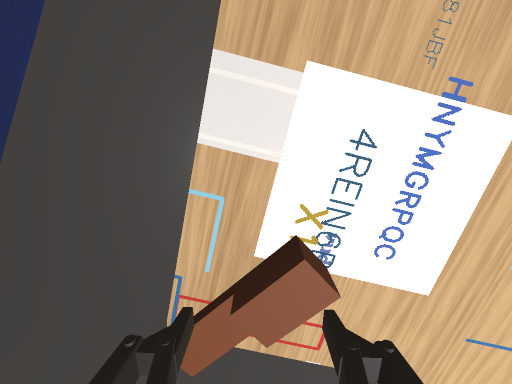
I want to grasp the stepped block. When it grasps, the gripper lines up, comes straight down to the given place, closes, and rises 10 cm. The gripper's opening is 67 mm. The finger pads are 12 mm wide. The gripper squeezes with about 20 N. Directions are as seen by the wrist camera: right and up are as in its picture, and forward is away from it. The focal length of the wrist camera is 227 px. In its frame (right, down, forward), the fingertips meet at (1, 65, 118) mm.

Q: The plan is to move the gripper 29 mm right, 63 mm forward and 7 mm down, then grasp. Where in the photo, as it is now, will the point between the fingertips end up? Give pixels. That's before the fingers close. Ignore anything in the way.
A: (293, 283)

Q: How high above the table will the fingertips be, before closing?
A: 16 mm

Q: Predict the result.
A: A finger hits the stepped block on the way in.

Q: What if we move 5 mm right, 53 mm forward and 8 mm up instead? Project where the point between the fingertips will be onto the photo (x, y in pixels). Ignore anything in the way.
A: (264, 268)

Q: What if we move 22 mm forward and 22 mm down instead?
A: (257, 333)

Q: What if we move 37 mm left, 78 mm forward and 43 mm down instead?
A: (213, 317)

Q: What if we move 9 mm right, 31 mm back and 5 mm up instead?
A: (281, 349)

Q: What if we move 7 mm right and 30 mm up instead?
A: (272, 261)

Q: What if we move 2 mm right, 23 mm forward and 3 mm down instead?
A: (260, 301)

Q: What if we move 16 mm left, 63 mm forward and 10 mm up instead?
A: (237, 261)

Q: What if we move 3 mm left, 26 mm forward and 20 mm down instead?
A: (253, 327)
